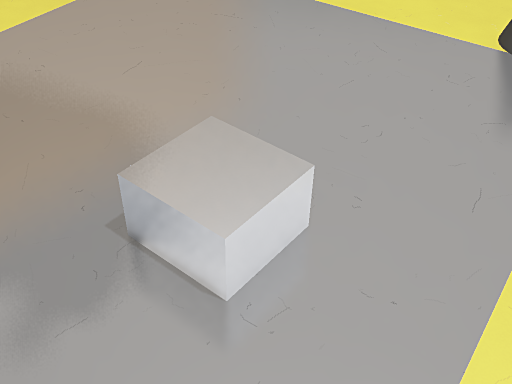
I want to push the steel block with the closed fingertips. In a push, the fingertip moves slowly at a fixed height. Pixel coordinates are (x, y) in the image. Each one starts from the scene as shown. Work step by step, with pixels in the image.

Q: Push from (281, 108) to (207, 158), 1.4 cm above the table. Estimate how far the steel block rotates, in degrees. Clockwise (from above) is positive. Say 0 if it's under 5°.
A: Center of mass: (218, 201)
Looking along the push, its line passes 2.2 cm right of the center of mass.
Pushing on the right turns it counterclockwise.
Answer: -22

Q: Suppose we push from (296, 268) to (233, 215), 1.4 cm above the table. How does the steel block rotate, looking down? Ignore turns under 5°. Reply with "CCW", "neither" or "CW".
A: Center of mass: (218, 201)
The line of the push goes through the center of mass.
That leaves almost no lever to turn it.
Answer: neither
